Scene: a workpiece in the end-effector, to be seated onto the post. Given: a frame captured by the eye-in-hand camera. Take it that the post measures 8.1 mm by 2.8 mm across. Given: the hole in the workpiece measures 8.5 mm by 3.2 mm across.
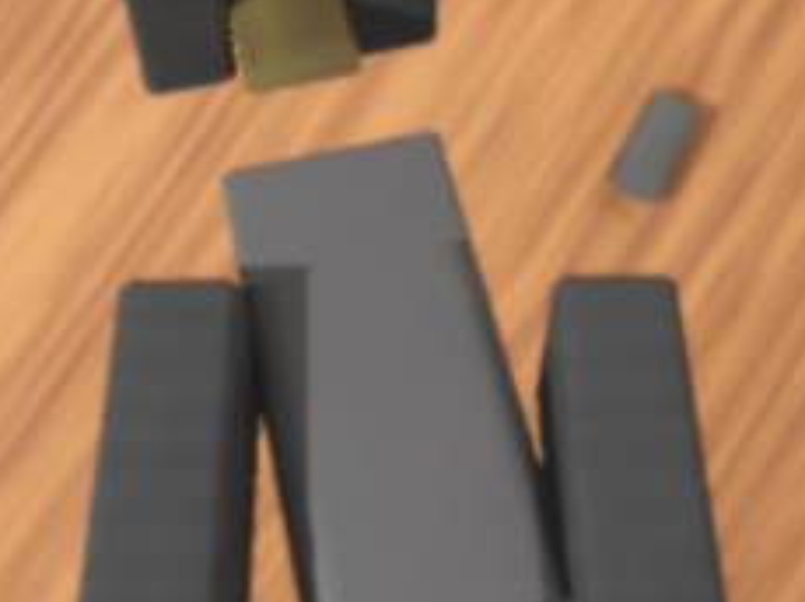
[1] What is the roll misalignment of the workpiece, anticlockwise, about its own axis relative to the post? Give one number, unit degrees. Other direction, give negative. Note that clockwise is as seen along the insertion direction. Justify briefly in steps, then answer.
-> Across its leading end, its midline runs from (225, 206) to (436, 163)
Matched to the post, that would run from (225, 206) to (436, 163)
So it's rolled about 0°
Answer: 0

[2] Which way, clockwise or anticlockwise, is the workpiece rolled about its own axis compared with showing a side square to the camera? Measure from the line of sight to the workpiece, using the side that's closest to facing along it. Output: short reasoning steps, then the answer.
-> Across its leading end, its midline runs from (225, 206) to (436, 163)
Square to the camera, that would run from (227, 211) to (436, 158)
So it's rolled about 5° clockwise
Answer: clockwise
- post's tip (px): (303, 72)
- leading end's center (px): (332, 184)
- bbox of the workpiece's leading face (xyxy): [218, 125, 437, 240]
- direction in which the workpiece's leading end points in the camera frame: [-0.23, -0.75, 0.62]
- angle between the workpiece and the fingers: 13 degrees
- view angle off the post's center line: 53 degrees
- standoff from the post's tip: 9.3 mm
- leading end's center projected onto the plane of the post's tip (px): (304, 72)
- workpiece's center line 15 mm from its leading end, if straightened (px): (385, 400)
